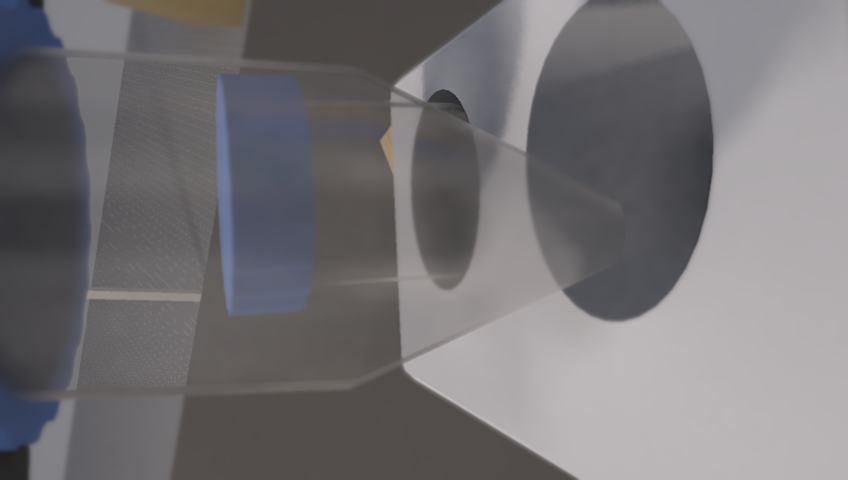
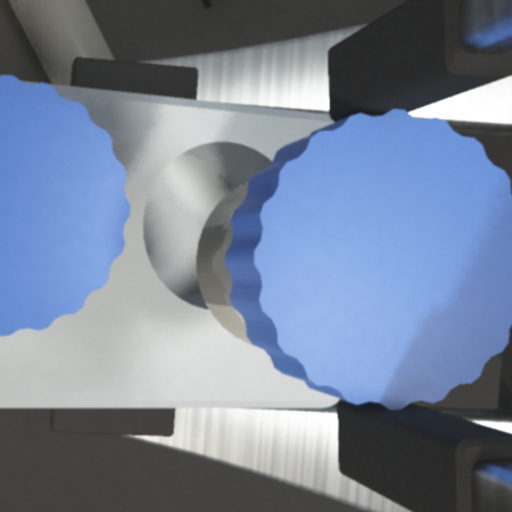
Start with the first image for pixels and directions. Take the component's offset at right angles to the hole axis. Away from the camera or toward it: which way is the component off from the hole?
toward

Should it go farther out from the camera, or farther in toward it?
Farther out from the camera, 1.7 mm.

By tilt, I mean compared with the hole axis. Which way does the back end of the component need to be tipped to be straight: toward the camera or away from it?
The back end needs to be tipped toward the camera.

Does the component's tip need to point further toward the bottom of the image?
No

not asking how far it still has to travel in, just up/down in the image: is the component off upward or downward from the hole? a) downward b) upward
a

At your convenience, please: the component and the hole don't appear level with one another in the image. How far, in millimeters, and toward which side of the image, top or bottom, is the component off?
Toward the bottom, 6.3 mm
